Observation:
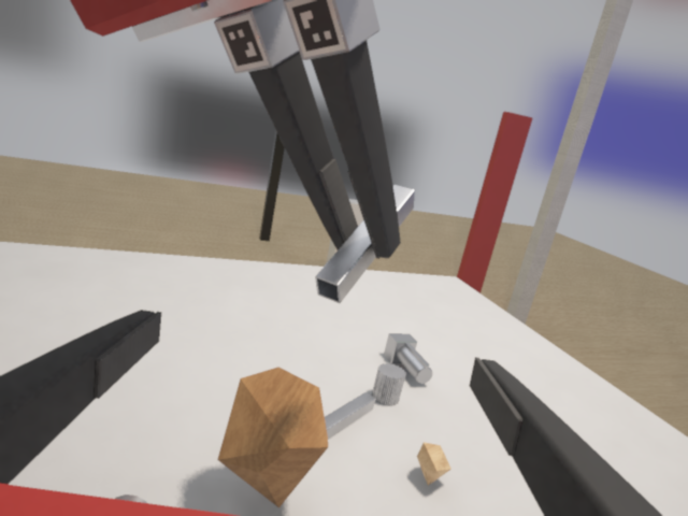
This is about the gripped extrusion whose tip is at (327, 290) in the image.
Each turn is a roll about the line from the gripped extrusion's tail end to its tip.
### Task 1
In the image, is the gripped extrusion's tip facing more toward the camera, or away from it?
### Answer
toward
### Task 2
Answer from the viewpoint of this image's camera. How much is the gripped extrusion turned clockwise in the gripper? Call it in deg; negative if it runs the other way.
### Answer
16.3
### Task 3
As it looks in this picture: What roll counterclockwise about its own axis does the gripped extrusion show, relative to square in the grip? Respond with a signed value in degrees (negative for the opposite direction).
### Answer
-16.3
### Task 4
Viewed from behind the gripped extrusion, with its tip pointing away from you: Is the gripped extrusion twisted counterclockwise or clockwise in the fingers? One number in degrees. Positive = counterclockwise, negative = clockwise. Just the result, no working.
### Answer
16.3
